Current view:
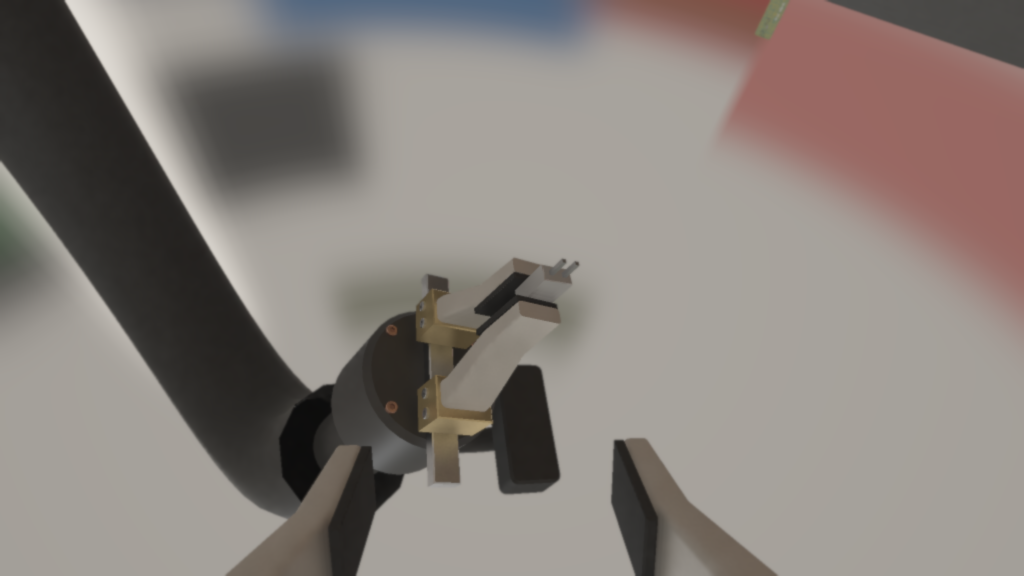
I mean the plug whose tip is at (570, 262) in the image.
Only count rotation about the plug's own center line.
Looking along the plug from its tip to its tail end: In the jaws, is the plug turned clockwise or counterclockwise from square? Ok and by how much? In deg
Counterclockwise, 2.3 deg
